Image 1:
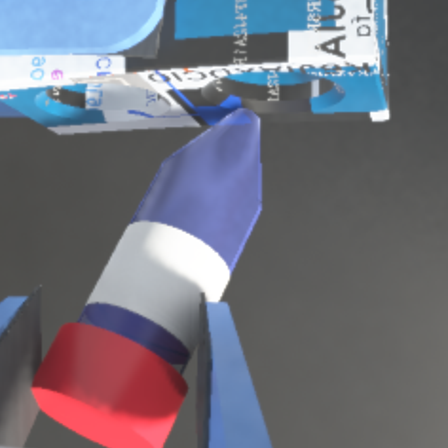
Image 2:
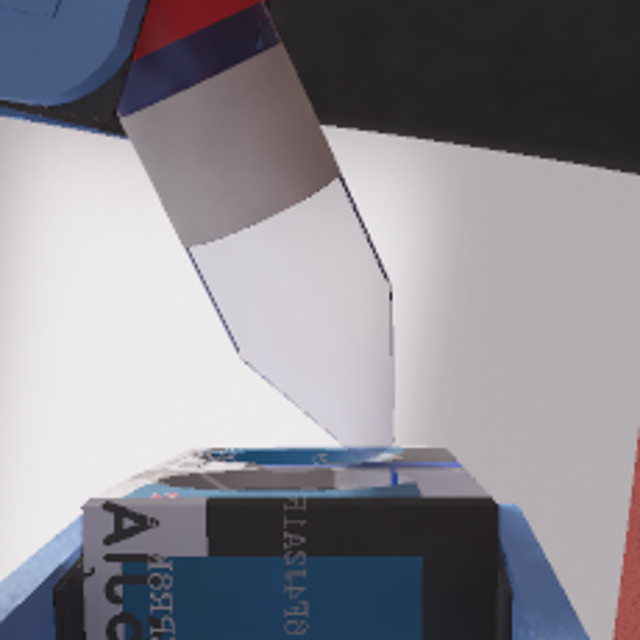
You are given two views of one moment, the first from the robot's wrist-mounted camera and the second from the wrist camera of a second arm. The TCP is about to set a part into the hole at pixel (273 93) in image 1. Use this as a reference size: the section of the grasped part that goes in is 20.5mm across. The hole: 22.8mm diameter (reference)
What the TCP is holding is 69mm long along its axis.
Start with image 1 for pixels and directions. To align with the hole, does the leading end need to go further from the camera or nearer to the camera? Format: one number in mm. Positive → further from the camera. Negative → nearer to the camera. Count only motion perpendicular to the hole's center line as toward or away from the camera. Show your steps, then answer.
Image 1: leading end at (247, 116), hole at (273, 93)
Image 2: leading end at (375, 449), hole at (299, 456)
Let g be the gap along the axis, d the offset away from image 1's camera, and s the offset to the right in image 1
s ≈ -4.9 mm
In image 1 it looks 4.6 mm out along the axis: 0.95 g + 0.3 d = 4.6
In image 2 it looks 9.5 mm across the axis (right is positive): 0.97 d + 0.26 s = 9.5
Solving: g = 1.3 mm, d = 11.1 mm
Answer: -11.1
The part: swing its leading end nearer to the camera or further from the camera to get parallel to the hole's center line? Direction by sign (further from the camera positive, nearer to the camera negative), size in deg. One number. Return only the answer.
-21
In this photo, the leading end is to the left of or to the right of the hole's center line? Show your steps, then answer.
Leading end at (247, 116), hole at (273, 93)
Gap along the axis ≈ 1.4 mm
Pushed straight in, it lands at (247, 109)
Its miss has a component of 25.4 px to the left
Scale that way ≈ 5.23 px/mm
Offset = 25.4 / 5.23 = 4.9 mm
Answer: left
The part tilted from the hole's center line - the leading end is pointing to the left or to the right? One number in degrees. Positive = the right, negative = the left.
21
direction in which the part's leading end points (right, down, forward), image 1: [0.41, -0.85, 0.32]
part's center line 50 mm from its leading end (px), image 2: (202, 83)
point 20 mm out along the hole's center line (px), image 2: (299, 303)
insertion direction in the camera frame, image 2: [0.00, 0.99, 0.17]
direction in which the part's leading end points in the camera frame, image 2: [0.39, 0.81, 0.44]
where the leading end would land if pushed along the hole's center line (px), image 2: (375, 460)
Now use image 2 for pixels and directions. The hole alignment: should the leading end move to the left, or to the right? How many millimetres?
left, 9.7 mm
